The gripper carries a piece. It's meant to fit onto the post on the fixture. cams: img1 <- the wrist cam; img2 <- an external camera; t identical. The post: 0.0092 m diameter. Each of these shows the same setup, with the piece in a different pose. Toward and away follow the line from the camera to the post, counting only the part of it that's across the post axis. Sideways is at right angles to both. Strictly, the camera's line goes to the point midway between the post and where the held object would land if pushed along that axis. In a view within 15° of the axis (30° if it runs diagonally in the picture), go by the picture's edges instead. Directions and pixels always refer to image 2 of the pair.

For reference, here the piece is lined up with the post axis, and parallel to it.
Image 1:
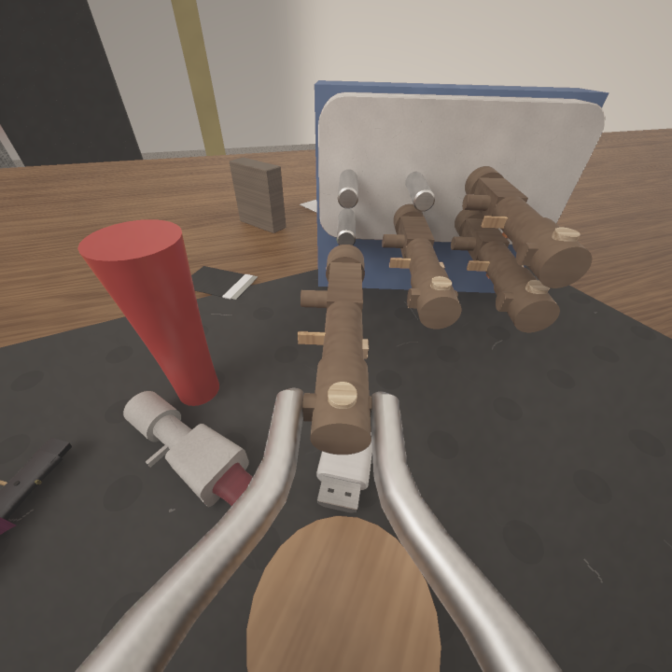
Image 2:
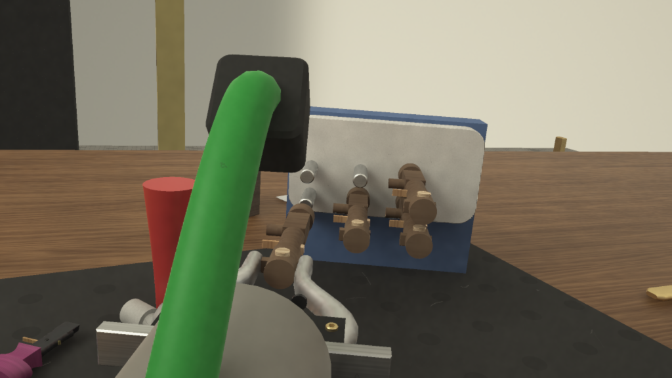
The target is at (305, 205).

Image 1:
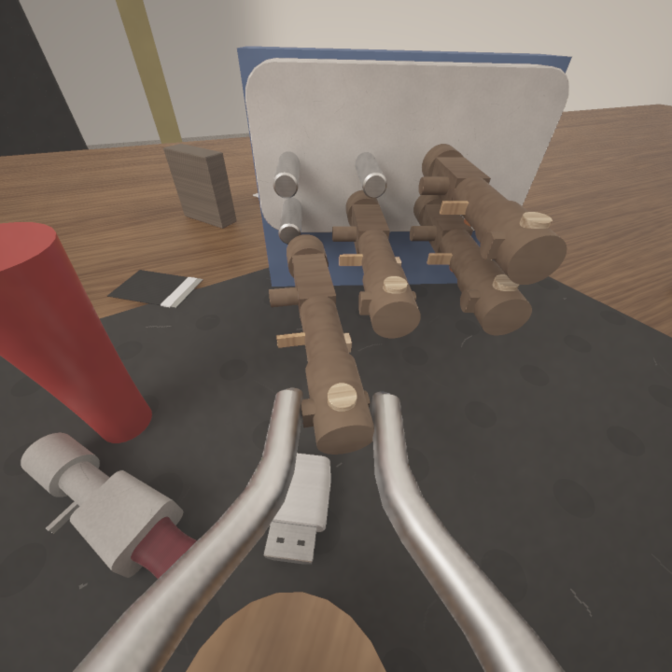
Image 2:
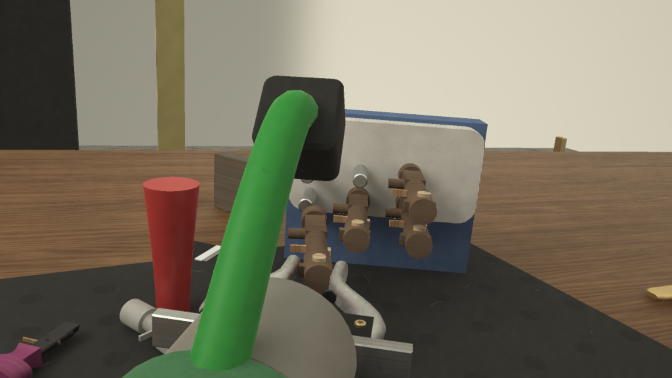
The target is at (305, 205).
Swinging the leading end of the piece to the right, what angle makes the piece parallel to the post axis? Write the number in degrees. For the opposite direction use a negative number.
7.4
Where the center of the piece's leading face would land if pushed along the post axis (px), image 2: (314, 215)
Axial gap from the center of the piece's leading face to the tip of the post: 3.6 mm

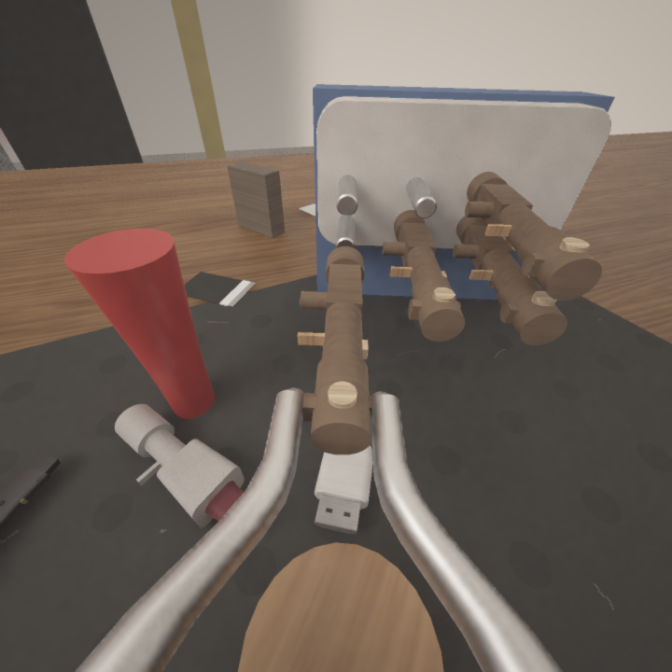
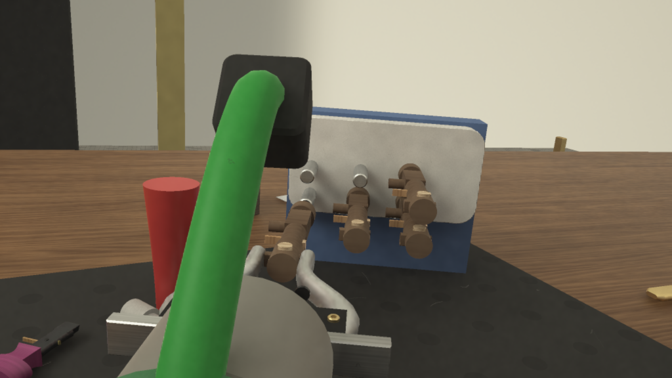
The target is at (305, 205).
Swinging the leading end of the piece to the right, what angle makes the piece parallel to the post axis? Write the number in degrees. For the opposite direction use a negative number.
0.0
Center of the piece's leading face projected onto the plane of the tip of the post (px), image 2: (305, 206)
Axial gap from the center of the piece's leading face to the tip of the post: 14.3 mm
